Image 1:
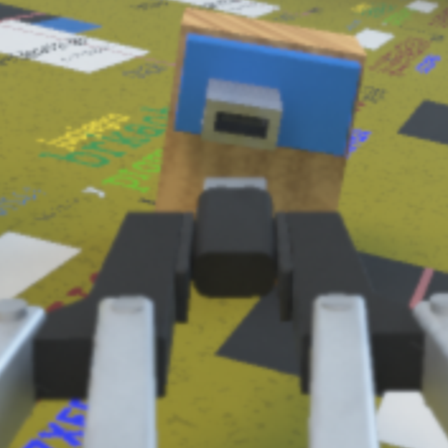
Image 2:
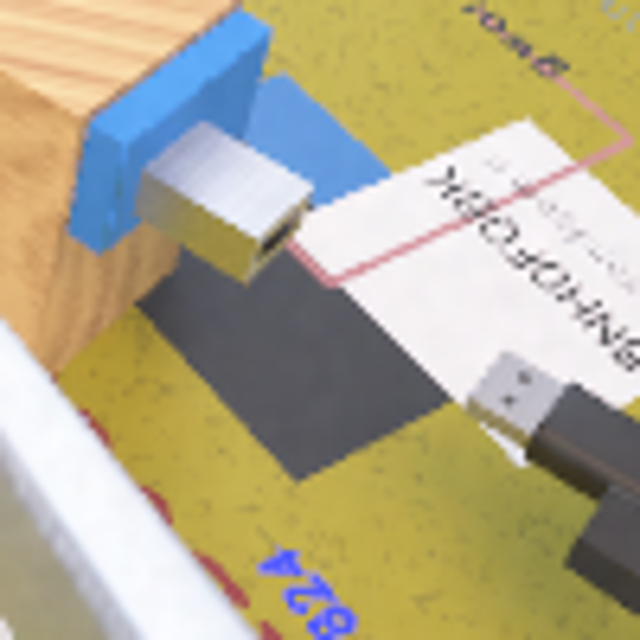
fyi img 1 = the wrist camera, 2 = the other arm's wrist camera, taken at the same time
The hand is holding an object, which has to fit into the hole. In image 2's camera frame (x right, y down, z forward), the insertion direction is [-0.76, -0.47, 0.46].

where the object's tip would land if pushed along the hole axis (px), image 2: (272, 250)
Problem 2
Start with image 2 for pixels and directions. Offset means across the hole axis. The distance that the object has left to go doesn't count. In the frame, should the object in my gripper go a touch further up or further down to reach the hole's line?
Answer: up
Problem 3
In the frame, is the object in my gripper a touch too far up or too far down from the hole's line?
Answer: down
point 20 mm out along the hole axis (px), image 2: (382, 297)
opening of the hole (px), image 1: (241, 125)
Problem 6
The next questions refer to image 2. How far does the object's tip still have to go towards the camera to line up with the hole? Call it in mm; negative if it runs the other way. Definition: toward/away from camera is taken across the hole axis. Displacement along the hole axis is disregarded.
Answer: 1.4
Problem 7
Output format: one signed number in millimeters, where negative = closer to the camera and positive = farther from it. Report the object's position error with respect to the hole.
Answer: 1.4
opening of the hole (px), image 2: (279, 234)
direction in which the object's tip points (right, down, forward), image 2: [-0.75, -0.47, 0.46]
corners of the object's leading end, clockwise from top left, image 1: (205, 178), (265, 178), (265, 199), (205, 199)
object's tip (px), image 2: (483, 378)
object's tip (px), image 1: (235, 189)
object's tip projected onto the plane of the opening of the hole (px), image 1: (235, 136)
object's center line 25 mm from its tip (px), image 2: (617, 461)
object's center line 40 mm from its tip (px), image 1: (234, 262)
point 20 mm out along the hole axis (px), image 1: (241, 148)
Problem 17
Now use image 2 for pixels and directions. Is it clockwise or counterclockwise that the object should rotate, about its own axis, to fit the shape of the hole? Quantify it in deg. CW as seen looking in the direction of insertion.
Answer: clockwise, 8°
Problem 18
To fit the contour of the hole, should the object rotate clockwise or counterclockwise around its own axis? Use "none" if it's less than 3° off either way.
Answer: clockwise
